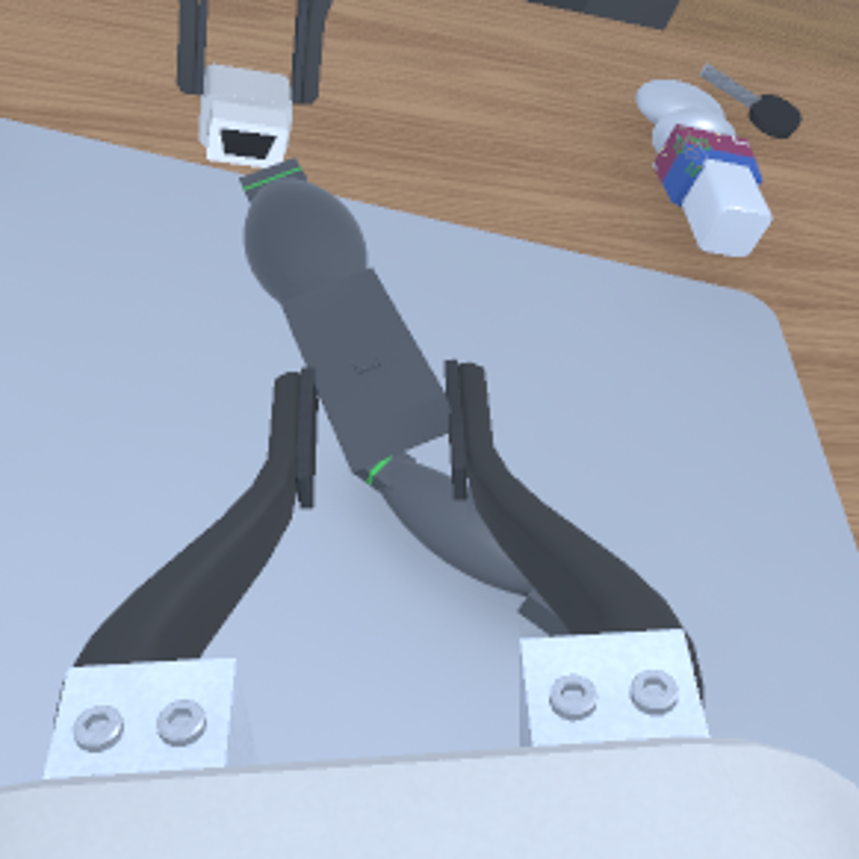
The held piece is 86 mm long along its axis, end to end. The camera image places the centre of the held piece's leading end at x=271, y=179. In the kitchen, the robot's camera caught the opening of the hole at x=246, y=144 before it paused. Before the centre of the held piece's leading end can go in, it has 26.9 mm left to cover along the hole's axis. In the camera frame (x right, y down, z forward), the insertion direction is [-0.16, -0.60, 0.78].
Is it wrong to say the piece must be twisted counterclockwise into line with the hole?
Yes

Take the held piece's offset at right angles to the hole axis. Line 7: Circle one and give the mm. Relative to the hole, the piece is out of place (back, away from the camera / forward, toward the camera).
Forward, toward the camera, 6.1 mm

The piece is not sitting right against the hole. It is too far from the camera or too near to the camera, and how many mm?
Too near to the camera, by 6.1 mm.

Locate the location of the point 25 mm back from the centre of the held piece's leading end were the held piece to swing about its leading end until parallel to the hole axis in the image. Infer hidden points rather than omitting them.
x=275, y=248

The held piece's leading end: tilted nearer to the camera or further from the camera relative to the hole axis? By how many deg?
4.4 deg further

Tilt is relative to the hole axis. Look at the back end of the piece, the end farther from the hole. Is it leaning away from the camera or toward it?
Toward it

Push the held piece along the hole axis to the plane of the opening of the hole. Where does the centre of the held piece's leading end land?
x=267, y=116

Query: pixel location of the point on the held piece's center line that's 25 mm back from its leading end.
x=299, y=236

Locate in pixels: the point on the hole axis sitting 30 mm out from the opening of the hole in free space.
x=249, y=216

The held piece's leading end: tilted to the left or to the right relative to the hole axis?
left

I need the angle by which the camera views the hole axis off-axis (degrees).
26.4
